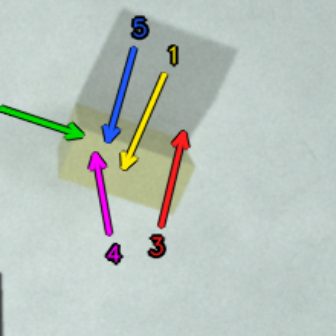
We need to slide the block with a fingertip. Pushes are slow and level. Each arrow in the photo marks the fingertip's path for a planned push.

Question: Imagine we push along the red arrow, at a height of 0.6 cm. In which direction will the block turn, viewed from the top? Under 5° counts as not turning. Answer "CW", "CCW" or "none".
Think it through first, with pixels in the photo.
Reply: The push goes from (161, 225) to (183, 133).
In the photo, it goes mostly up.
The center of mass is at (122, 157). Projected to the push's height, it's at (120, 148).
The push's line passes right of the center of mass.
Pushing up, right of the center of mass, turns it counterclockwise.
Answer: CCW
